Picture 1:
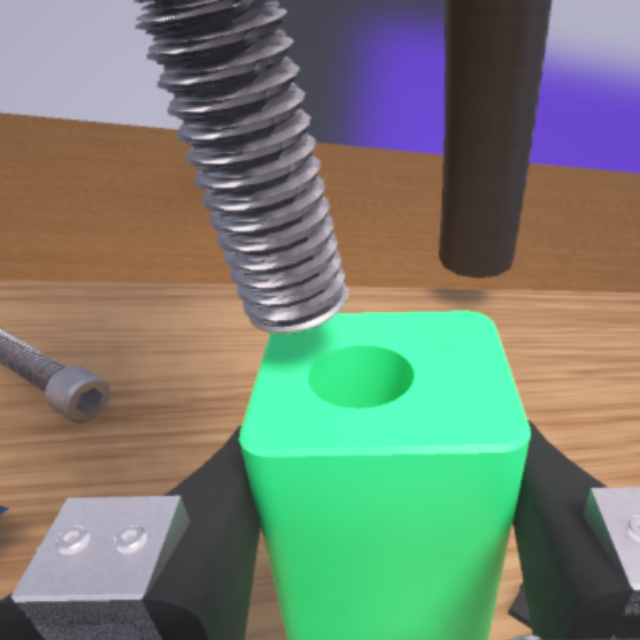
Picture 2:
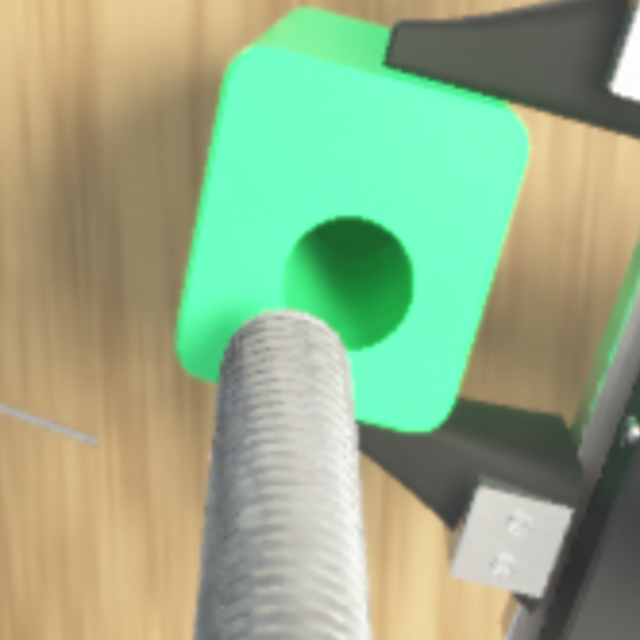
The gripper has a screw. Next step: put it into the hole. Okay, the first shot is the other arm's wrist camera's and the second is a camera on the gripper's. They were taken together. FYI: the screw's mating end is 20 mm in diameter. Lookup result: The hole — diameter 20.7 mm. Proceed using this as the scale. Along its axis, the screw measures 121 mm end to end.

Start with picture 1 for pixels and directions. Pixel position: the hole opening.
[361, 374]

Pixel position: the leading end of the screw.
[298, 305]

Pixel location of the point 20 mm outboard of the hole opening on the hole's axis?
[356, 280]

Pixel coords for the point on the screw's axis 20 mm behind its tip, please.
[268, 204]

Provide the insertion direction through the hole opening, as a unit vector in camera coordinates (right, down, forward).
[0.01, 0.79, 0.61]

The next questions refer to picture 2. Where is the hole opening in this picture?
[348, 285]

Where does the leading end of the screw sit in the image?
[285, 369]

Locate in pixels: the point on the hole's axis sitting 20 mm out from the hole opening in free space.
[344, 318]

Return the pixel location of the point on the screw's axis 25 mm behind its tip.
[284, 448]

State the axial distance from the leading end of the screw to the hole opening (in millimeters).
11.8

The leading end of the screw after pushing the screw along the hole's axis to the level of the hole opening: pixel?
[290, 347]

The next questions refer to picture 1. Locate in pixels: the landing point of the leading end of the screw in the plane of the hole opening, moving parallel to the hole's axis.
[304, 356]

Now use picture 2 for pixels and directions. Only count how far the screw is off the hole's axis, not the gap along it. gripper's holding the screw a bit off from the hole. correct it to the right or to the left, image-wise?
to the right

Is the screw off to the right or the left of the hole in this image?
The left

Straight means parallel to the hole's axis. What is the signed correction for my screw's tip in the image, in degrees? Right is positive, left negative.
4°

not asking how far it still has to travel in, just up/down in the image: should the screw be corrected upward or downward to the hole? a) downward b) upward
b

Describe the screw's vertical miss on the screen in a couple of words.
Too far down

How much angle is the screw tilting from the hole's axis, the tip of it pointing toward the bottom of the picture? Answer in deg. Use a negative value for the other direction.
-9

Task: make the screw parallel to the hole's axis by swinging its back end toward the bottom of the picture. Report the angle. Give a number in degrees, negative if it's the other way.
-9

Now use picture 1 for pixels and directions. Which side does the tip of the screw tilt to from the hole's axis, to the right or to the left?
Right
